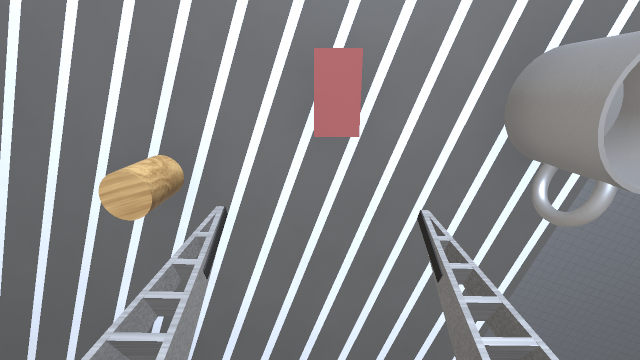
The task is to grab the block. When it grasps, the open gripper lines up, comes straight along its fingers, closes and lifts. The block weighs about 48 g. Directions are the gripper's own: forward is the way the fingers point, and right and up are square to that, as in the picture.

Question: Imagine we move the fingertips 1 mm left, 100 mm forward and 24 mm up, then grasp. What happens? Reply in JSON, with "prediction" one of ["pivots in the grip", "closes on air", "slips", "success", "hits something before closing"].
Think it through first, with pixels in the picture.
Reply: Open fingertips: [252, 80] and [390, 83]
Their height above the table: 16 mm
Way in: clear.
The fingers overlap it by 18 mm from their tips.
Width at the pads: 30 mm
Once gripped, the pads press on it head-on.
Weight: about 48 g
Center of mass: [336, 94]
The pads can hold that.
Answer: {"prediction": "success"}
